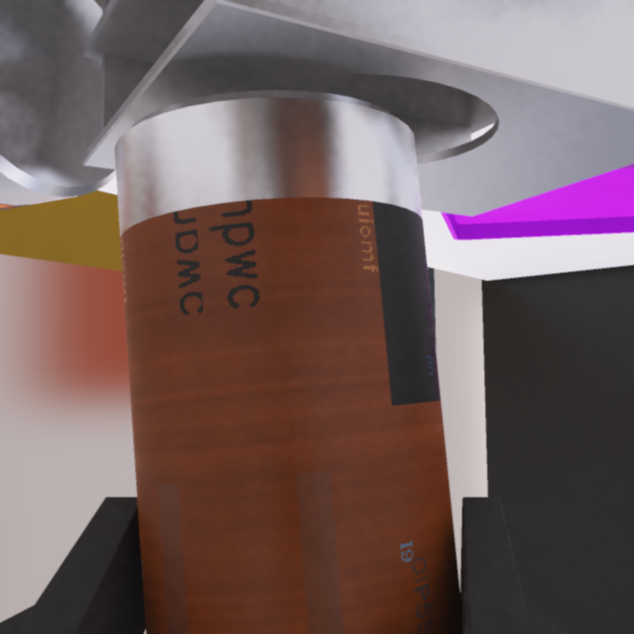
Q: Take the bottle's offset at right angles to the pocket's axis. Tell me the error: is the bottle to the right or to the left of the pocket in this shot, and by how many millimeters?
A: To the left, 17.1 millimeters
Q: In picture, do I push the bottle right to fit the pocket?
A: Yes
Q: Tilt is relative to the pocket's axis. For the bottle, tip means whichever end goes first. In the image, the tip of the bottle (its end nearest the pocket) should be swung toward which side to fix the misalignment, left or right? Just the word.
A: right
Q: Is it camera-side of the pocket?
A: Yes.
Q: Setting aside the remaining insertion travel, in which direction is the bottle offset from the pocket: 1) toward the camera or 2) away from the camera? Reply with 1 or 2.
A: 1
